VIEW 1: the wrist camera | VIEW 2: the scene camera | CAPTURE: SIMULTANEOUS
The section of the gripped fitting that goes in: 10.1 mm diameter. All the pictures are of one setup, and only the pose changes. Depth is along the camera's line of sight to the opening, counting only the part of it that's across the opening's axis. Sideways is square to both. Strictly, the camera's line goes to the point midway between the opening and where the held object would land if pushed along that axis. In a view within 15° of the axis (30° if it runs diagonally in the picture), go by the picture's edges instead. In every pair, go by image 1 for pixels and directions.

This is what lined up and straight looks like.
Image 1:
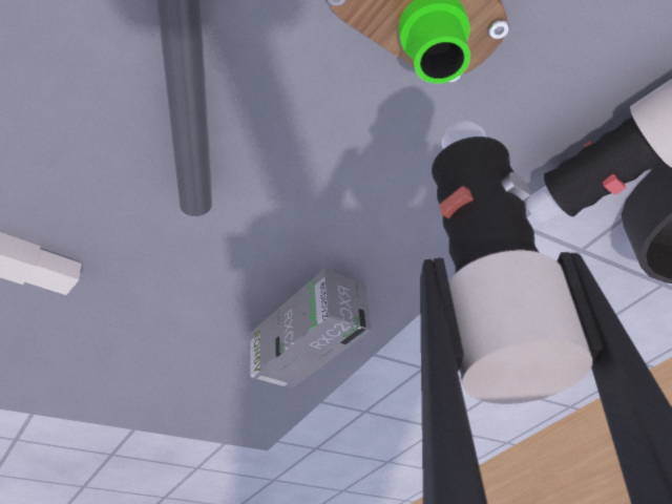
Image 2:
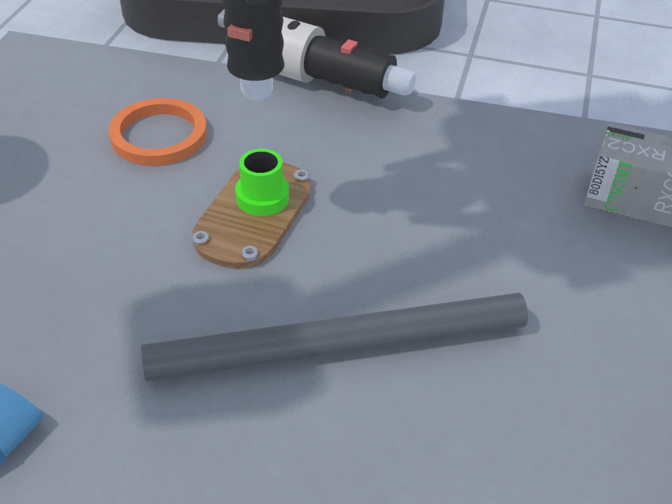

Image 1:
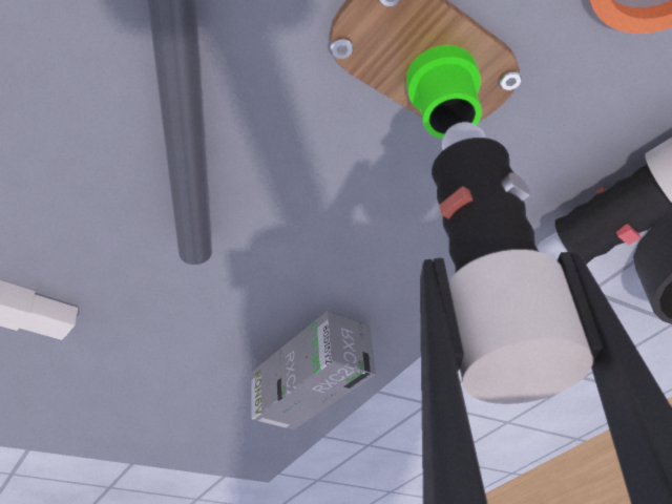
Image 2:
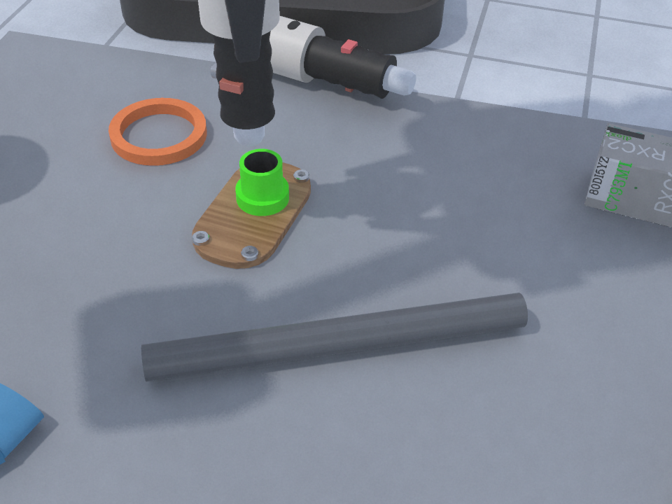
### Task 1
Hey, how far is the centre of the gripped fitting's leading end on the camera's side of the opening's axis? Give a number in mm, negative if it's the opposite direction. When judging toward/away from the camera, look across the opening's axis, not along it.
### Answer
+3.1

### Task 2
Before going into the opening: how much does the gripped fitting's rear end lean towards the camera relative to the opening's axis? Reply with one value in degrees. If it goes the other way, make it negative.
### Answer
+0.7

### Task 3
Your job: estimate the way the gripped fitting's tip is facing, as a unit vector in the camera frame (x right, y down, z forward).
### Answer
[-0.07, -0.77, 0.63]

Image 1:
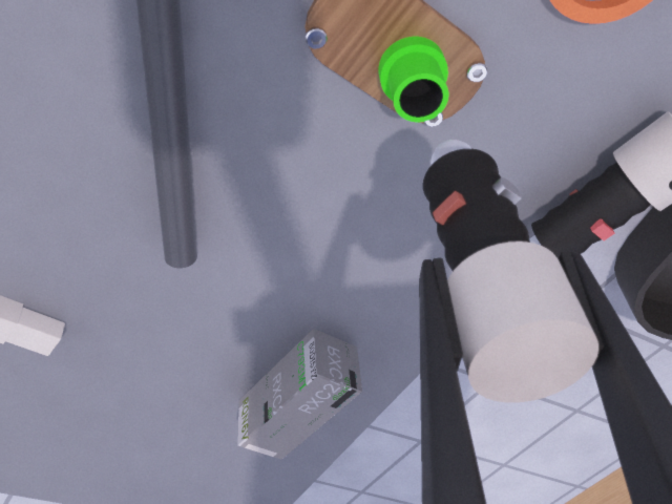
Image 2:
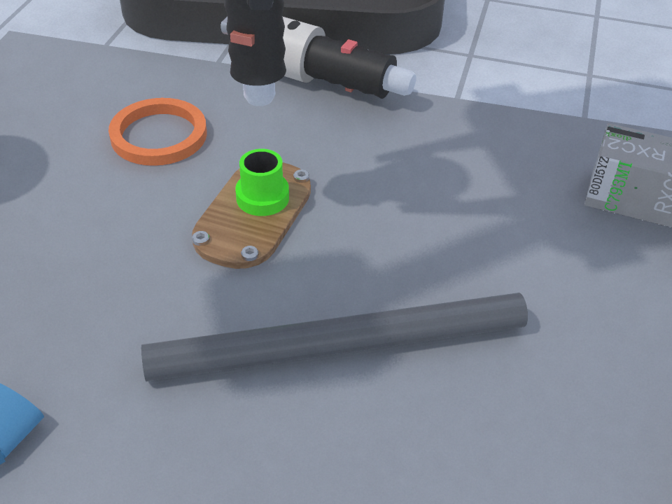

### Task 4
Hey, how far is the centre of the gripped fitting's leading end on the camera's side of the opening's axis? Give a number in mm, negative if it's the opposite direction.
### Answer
-2.4

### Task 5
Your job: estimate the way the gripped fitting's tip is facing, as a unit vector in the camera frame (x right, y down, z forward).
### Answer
[-0.11, -0.68, 0.72]

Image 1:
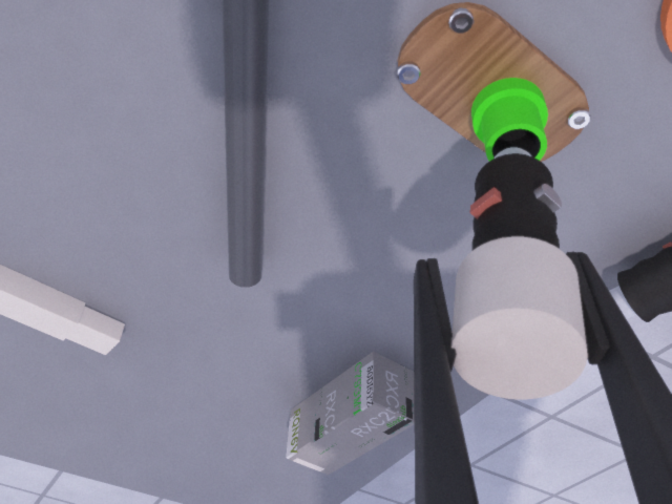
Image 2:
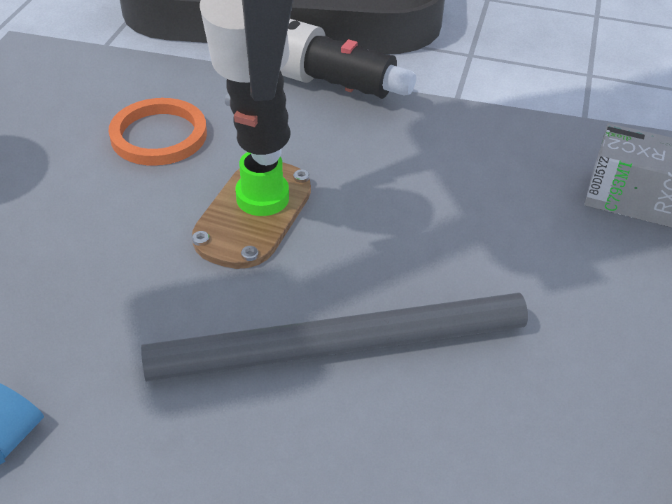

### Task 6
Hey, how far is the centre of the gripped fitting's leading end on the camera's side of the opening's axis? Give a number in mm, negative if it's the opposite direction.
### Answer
-1.7

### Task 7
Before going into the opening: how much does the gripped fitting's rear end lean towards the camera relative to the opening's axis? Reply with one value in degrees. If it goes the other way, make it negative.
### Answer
+8.5

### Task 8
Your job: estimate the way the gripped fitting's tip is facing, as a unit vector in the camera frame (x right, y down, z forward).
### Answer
[0.17, -0.63, 0.76]

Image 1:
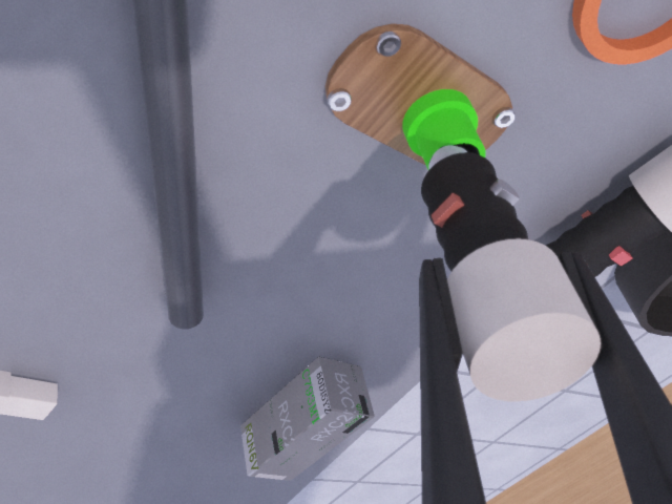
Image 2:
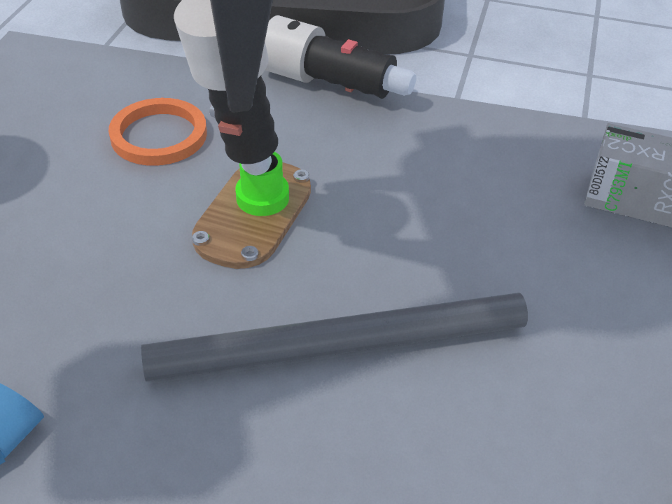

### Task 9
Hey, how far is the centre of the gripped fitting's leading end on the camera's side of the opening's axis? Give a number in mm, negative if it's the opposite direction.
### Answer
+2.8

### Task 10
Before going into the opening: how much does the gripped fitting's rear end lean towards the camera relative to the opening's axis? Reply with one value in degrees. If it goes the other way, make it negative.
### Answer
+10.8

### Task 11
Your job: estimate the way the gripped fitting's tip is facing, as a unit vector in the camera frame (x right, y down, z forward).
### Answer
[-0.12, -0.65, 0.75]

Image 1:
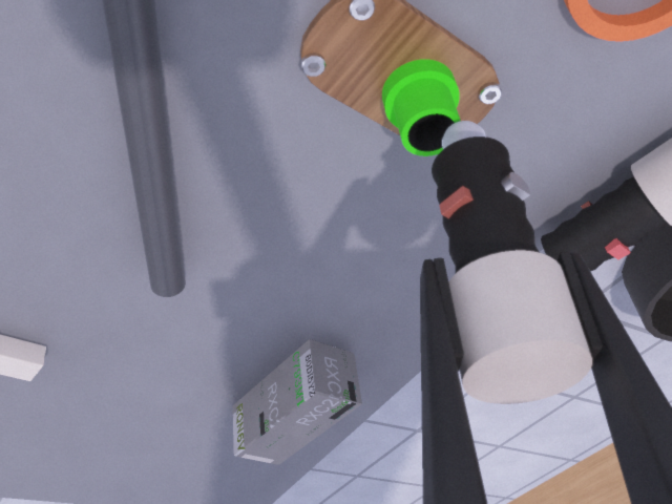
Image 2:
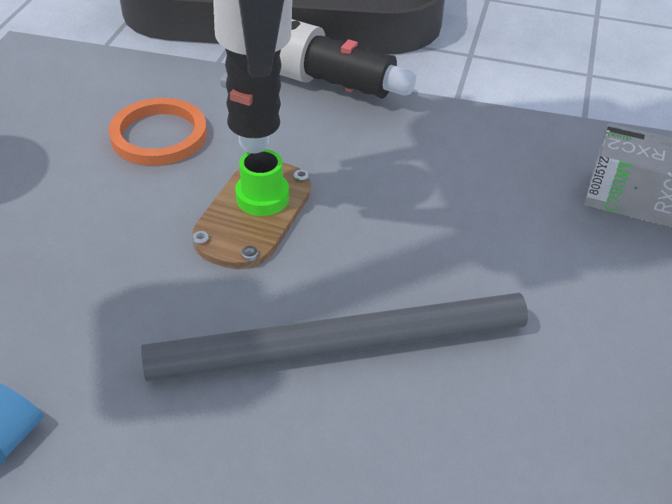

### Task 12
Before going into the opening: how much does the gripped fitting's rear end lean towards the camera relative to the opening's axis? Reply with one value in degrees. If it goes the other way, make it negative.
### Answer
-0.9

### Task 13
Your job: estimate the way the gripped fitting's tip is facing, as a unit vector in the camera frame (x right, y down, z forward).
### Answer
[-0.07, -0.78, 0.62]
